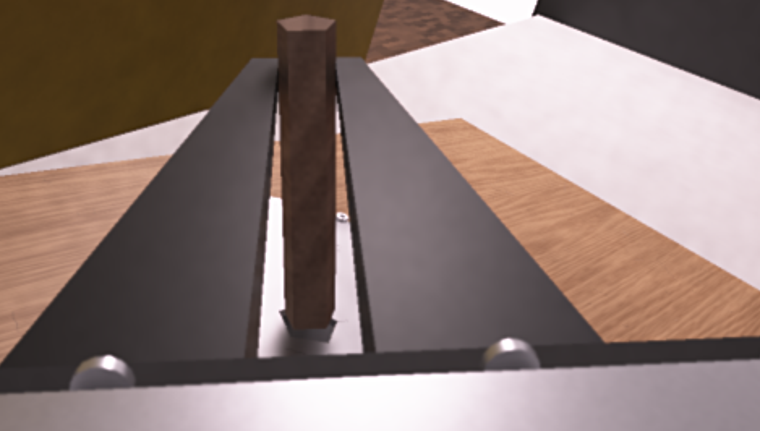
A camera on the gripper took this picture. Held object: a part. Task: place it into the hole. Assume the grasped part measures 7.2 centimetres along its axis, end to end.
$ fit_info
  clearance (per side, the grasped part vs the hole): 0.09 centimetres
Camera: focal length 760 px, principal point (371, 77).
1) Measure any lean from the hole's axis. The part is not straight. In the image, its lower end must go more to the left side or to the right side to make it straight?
left
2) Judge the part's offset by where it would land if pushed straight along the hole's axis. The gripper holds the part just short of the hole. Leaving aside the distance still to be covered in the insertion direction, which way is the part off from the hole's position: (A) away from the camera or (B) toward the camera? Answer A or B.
B
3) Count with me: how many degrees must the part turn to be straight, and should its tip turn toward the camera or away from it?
4 degrees, toward the camera.
